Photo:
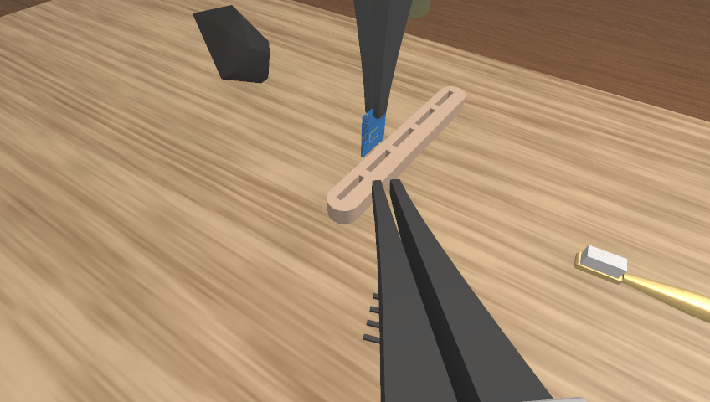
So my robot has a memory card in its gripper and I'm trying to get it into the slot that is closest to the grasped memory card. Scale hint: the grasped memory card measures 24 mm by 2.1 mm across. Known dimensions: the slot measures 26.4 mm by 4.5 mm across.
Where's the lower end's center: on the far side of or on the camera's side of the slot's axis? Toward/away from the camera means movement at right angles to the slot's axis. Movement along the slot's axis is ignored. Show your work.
Lower end at [372, 147], slot at [378, 160]
Gap along the axis ≈ 18.4 mm
Pushed straight in, it lands at [370, 167]
Its miss has a component of 7.5 px towards the camera
Scale that way ≈ 0.95 px/mm
Offset = 7.5 / 0.95 = 7.9 mm
Answer: camera's side

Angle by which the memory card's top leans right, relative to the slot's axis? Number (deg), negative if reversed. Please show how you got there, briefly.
Lower end at [372, 147]
20 mm back along its center line: [374, 123]
If it were straight, that would be at [374, 123]
The difference has a component of 0.1 px left
At about 1.57 px/mm, that's 0.1 / 1.57 = 0.1 mm
Its top leans asin(0.1 / 20) = 0° that way
Answer: 0

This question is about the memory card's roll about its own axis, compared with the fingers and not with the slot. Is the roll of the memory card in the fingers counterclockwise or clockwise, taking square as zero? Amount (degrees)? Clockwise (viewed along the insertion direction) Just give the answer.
0°

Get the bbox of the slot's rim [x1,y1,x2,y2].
[365, 149, 391, 171]

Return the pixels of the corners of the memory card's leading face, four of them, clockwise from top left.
[360, 156], [381, 138], [383, 139], [363, 157]

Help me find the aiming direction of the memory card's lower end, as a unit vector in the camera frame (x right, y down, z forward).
[-0.02, 0.66, 0.75]

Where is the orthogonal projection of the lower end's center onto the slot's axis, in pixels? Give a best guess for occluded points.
[380, 140]

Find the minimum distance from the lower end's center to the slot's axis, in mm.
9.4
